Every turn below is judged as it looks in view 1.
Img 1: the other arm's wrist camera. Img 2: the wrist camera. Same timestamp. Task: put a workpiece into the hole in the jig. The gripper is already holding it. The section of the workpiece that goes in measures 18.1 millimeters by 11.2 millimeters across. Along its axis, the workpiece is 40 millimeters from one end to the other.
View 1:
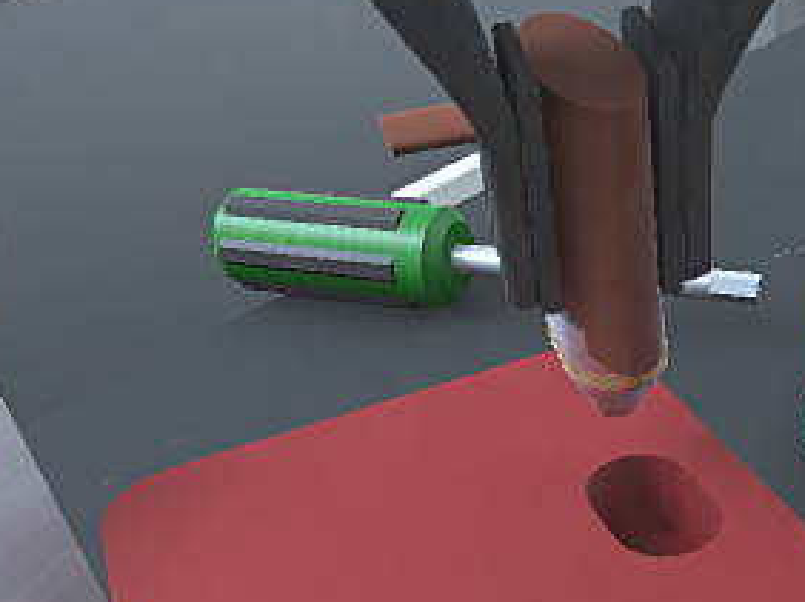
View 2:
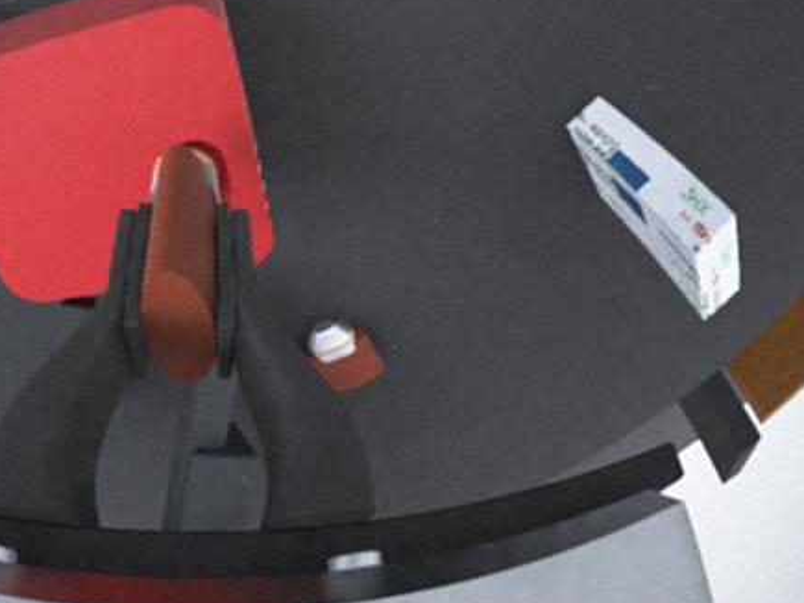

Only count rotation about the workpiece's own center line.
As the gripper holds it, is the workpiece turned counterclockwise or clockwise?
Counterclockwise
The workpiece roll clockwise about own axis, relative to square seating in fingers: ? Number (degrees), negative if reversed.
-6
